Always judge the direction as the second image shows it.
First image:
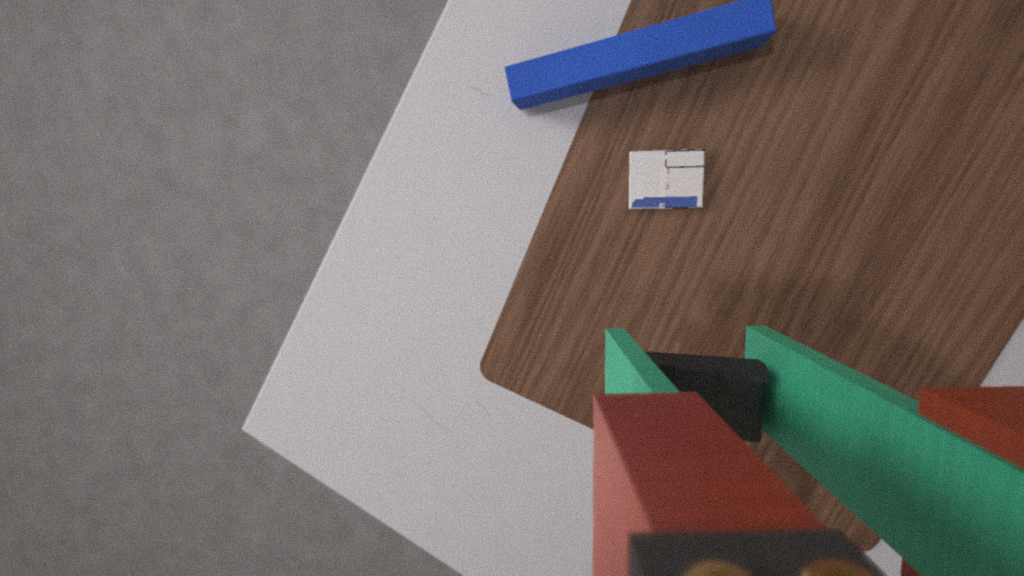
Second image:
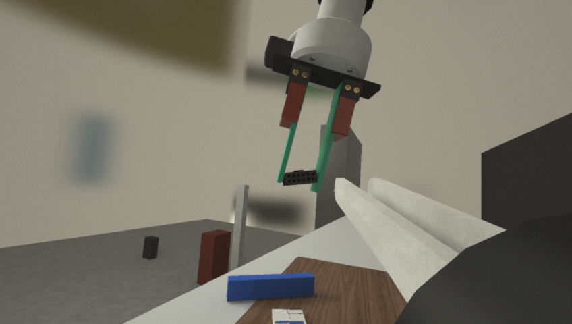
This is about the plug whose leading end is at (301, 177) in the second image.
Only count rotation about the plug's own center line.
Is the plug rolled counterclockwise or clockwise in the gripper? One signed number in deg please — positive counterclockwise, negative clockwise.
20.0
